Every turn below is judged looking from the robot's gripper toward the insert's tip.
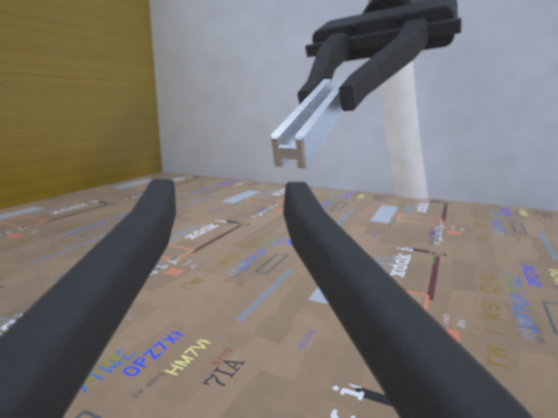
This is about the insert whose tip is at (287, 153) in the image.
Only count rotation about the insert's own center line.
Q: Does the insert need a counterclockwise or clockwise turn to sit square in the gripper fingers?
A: Clockwise

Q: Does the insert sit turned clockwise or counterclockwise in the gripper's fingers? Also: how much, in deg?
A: 7° counterclockwise
